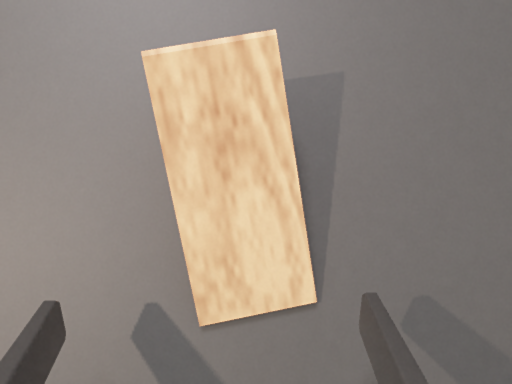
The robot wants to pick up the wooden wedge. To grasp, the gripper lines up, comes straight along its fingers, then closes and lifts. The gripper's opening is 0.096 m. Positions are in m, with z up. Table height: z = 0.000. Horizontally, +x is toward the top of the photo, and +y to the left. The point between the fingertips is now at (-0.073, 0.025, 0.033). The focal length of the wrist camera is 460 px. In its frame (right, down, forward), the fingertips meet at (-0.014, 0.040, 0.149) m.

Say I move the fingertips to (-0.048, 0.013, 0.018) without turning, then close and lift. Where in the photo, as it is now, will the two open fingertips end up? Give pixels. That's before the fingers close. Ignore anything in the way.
(117, 245) and (379, 240)

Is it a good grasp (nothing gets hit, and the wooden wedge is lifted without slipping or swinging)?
No

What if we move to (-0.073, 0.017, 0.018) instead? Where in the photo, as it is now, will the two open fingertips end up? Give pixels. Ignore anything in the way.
(102, 314) and (372, 307)
